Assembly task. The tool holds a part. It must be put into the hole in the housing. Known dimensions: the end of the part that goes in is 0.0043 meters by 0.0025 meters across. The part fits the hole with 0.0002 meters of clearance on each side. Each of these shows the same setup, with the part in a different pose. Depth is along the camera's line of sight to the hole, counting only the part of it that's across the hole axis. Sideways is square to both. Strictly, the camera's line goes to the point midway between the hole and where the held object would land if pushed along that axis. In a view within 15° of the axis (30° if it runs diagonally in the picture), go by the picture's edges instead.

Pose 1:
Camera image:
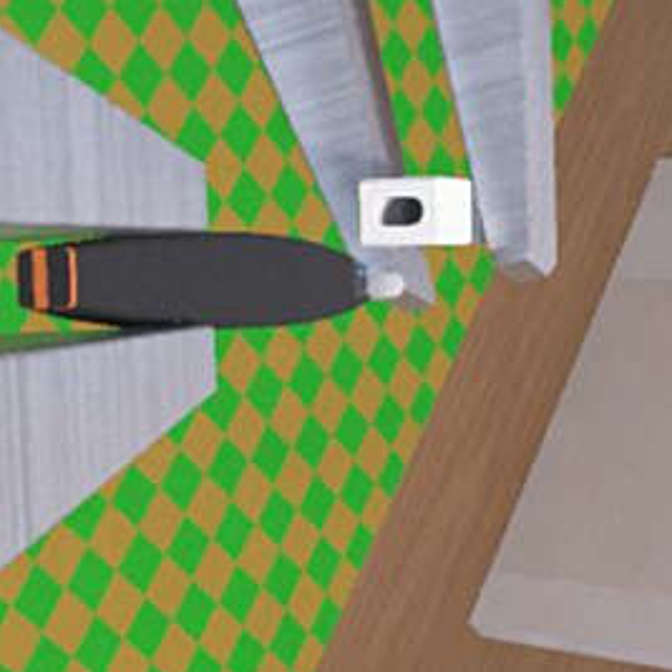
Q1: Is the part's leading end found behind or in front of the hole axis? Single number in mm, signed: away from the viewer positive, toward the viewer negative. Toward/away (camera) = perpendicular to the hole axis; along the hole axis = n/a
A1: 1.1

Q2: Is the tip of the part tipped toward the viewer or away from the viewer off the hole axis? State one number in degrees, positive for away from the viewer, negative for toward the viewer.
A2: 3

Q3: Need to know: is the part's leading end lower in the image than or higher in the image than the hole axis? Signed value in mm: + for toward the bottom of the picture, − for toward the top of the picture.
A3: 6.7

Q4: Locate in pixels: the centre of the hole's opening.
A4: (398, 211)

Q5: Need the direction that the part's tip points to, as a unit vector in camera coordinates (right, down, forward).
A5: [0.42, -0.01, 0.91]

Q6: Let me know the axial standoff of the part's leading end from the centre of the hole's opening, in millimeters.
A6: 2.1 mm

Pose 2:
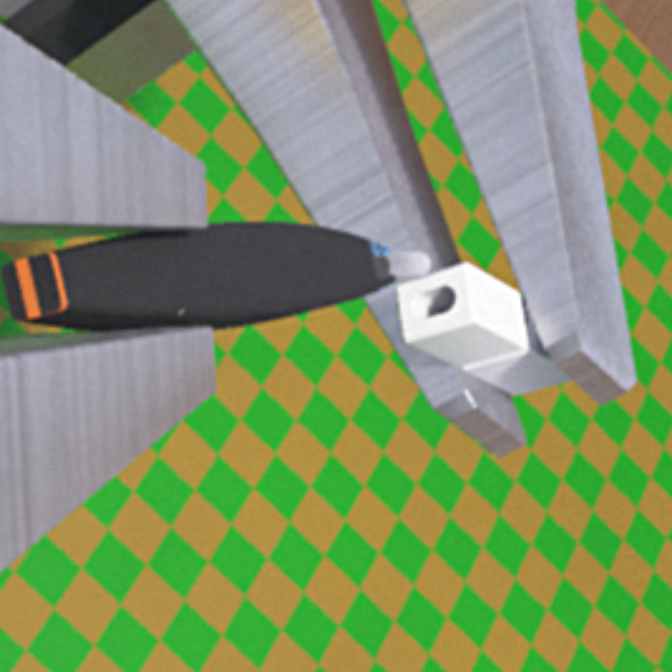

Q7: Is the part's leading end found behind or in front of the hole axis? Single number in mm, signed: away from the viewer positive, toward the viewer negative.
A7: -2.6

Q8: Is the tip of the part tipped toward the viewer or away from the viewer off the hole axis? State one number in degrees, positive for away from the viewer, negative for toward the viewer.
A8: 20

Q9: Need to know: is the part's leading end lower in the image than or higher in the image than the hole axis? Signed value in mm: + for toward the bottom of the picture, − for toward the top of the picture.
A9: -1.7

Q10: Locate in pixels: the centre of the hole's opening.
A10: (433, 302)

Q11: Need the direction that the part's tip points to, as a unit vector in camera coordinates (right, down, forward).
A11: [0.46, -0.04, 0.89]

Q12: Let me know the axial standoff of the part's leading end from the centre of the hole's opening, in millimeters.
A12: 10.9 mm

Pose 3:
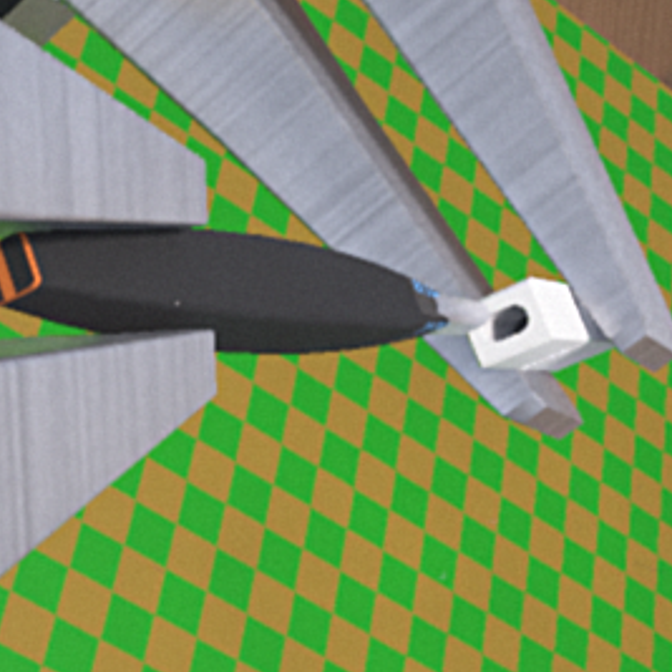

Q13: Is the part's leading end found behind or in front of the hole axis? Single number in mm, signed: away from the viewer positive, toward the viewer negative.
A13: 0.1

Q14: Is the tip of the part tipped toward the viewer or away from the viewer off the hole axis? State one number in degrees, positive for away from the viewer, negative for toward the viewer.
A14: 0

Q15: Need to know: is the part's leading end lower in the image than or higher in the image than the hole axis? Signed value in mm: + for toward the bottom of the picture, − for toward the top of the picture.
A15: 0.0

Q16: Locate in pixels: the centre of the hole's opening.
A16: (505, 323)

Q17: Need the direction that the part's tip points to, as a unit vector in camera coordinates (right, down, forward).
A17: [0.54, 0.03, 0.84]

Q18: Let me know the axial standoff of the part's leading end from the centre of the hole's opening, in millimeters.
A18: 10.6 mm

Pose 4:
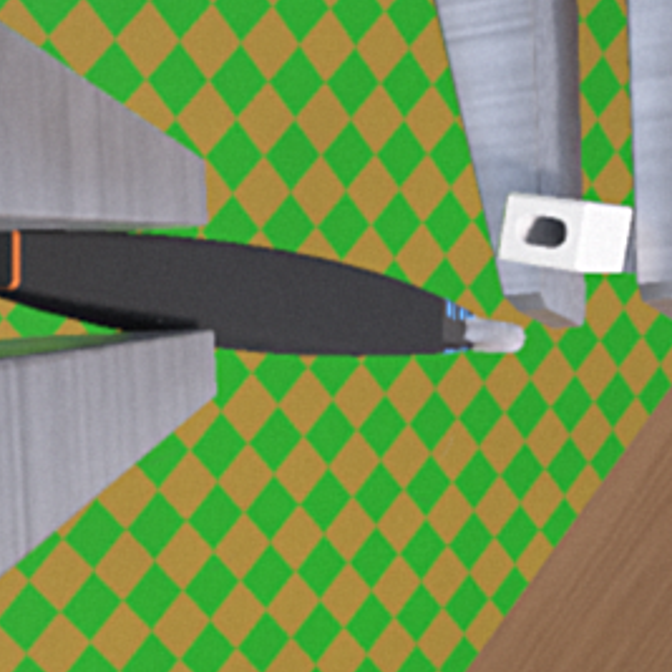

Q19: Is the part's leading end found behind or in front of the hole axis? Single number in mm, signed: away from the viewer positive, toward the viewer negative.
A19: 1.6

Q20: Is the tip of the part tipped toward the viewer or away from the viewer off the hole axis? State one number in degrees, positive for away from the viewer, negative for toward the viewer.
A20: 1

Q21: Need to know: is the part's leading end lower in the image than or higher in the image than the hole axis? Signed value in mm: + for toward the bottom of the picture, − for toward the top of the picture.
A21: 9.5

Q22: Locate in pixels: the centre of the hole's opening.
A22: (541, 231)

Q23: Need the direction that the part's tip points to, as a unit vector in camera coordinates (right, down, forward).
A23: [0.59, 0.06, 0.81]

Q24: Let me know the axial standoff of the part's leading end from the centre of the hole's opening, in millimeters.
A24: 5.1 mm

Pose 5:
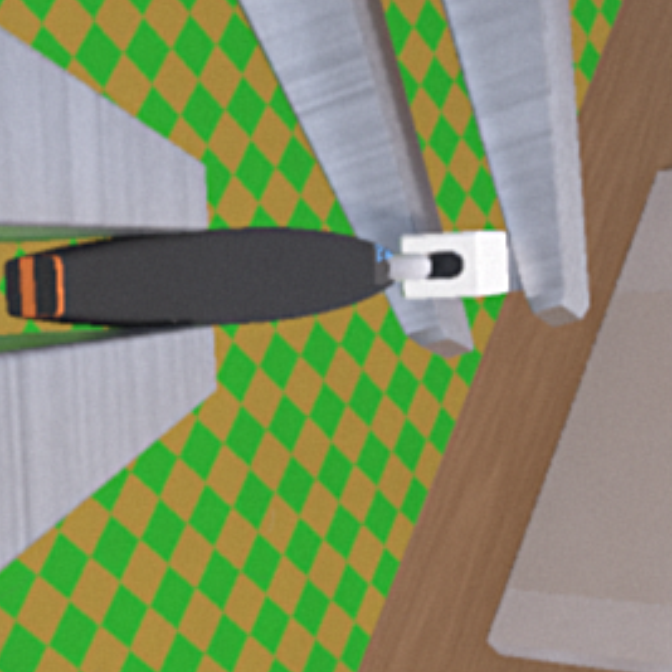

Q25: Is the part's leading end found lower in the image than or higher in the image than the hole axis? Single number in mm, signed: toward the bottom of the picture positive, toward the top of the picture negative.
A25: 0.0

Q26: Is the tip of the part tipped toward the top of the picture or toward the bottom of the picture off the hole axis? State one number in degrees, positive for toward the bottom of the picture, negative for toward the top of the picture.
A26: 0

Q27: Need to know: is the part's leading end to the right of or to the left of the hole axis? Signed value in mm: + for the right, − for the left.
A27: 0.0

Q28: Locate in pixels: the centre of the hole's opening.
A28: (439, 265)

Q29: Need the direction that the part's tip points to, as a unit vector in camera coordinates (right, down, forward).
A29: [0.46, -0.04, 0.89]

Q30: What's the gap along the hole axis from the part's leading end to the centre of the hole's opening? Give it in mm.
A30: Can't tell exactly from nearly end-on: probably 8 to 27 mm. A look from the side would settle it.

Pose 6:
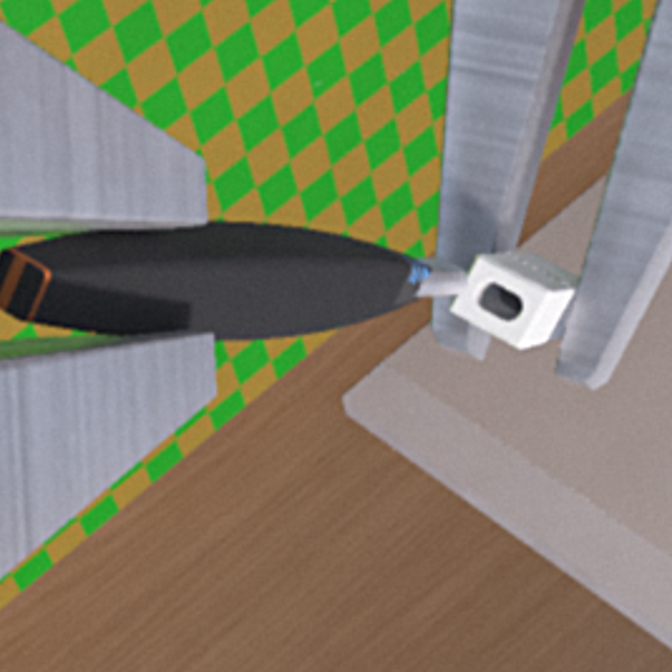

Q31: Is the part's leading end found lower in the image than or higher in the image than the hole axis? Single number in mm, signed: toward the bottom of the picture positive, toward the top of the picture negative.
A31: -2.5

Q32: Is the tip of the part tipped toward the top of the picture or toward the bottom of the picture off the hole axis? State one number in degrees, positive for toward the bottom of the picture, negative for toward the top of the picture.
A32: 1

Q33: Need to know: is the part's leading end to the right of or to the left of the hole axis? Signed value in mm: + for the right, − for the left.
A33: -2.5

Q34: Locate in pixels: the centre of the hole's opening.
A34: (498, 301)

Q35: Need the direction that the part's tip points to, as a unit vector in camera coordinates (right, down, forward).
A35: [0.51, -0.03, 0.86]

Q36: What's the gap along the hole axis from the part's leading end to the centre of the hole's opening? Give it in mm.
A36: Can't tell exactly from nearly end-on: probably 7 to 24 mm. A look from the side would settle it.

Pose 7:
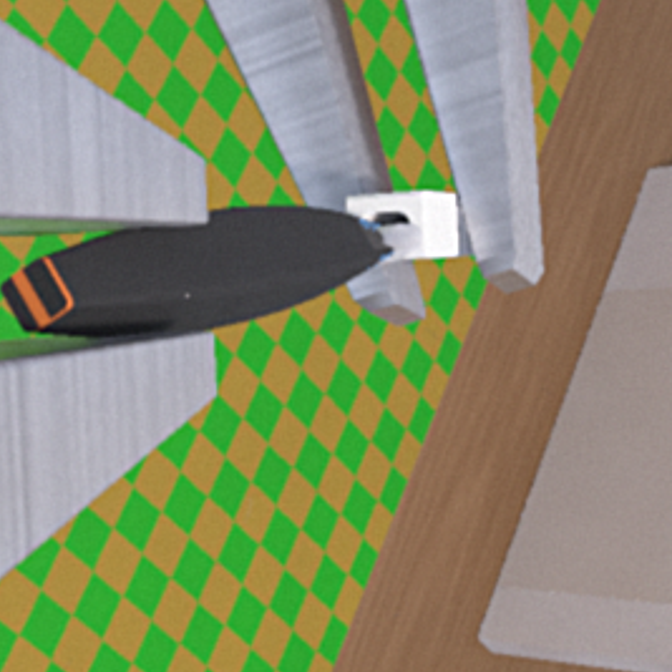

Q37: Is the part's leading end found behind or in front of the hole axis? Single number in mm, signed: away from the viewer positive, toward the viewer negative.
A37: -2.8

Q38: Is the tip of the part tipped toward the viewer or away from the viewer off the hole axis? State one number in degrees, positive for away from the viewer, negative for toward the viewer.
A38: 0

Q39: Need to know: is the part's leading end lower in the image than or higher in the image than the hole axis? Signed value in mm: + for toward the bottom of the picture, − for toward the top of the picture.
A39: 1.4

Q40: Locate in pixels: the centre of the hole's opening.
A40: (385, 226)

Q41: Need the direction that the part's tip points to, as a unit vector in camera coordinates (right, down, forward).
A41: [0.45, -0.08, 0.89]

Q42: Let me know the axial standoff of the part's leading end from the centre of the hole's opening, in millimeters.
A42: 4.4 mm

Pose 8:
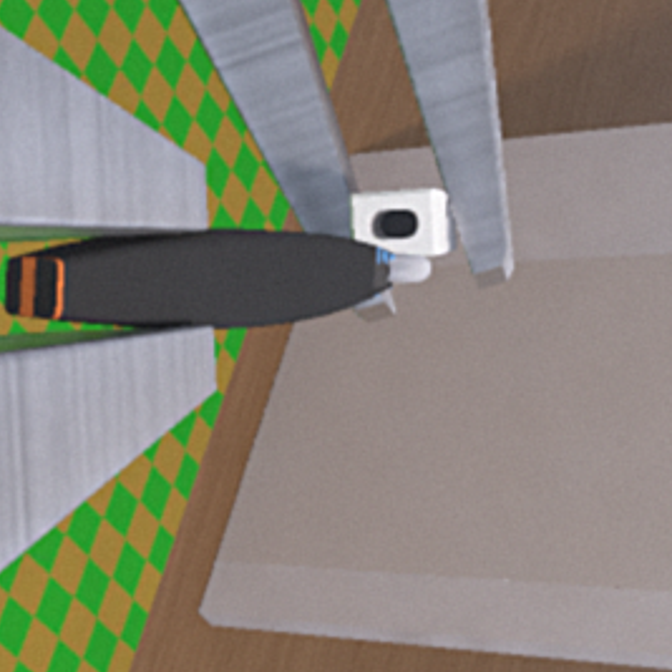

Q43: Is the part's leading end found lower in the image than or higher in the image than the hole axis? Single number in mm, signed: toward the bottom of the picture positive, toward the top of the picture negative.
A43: 3.9

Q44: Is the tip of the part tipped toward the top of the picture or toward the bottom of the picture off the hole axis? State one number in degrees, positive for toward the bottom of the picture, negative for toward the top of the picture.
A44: 1

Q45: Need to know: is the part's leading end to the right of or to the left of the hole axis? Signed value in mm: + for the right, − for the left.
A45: 1.6

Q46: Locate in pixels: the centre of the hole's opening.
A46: (393, 224)

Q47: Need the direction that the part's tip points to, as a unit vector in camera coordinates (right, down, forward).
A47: [0.46, -0.04, 0.89]

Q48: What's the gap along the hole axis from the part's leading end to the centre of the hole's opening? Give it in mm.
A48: Can't tell exactly from nearly end-on: probably 0 to 17 mm. A look from the side would settle it.
